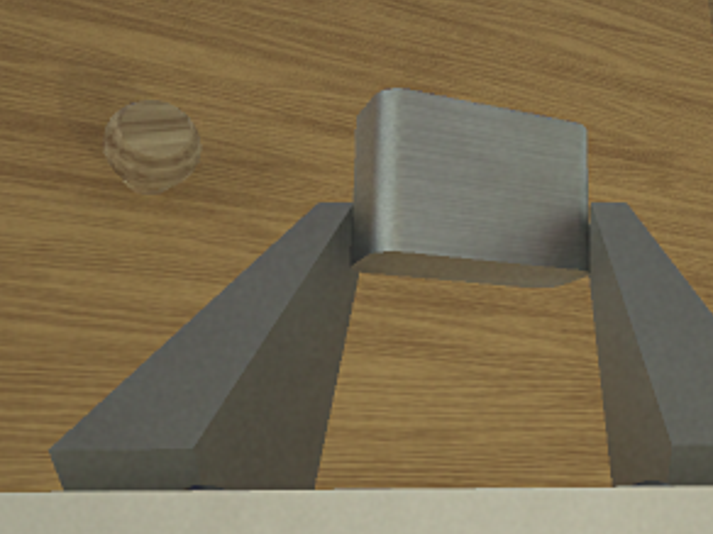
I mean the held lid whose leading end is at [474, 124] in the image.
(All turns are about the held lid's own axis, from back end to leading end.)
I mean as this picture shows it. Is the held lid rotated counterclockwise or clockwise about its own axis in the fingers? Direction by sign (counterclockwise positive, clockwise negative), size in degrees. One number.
-26
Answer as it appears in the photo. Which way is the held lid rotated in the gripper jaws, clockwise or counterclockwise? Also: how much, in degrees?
clockwise, 26 degrees
